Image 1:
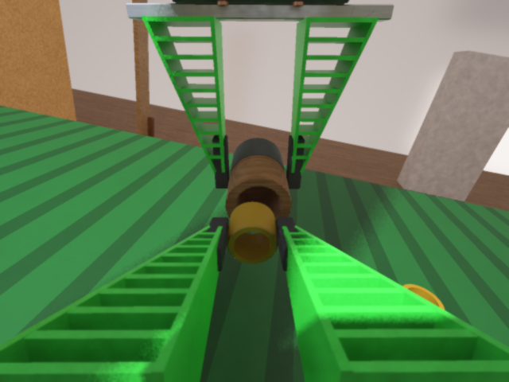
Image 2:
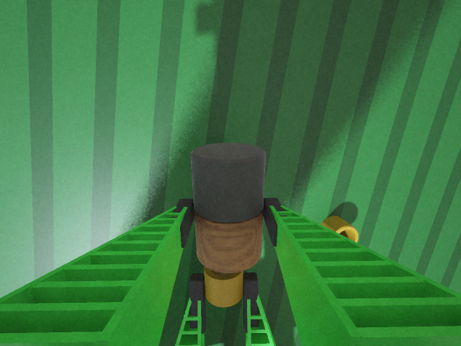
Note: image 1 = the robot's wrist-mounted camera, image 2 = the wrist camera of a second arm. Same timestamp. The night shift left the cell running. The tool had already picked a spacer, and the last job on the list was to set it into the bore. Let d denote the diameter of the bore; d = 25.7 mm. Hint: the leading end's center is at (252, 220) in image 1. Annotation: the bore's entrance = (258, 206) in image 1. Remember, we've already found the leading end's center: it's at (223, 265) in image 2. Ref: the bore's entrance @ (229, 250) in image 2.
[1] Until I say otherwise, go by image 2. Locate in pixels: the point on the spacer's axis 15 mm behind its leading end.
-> (224, 286)

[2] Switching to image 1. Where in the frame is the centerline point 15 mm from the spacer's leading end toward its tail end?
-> (252, 239)

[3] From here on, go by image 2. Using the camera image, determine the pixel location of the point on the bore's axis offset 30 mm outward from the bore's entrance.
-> (229, 290)

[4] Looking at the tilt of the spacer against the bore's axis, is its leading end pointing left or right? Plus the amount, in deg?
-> 0°

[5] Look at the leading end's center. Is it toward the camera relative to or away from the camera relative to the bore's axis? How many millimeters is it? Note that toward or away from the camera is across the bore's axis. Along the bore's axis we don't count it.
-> away, 1 mm

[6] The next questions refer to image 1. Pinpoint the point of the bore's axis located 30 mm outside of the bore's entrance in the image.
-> (259, 244)

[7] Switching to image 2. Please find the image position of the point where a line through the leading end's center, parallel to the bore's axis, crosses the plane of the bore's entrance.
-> (223, 249)

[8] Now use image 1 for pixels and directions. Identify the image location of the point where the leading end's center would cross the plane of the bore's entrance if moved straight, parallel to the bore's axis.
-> (252, 208)

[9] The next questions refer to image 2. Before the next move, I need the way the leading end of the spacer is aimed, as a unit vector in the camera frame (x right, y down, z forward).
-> [-0.01, -0.96, -0.29]

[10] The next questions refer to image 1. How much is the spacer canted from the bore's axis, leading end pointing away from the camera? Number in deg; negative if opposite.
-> 2

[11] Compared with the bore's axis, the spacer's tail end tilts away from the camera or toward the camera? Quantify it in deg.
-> toward, 2°
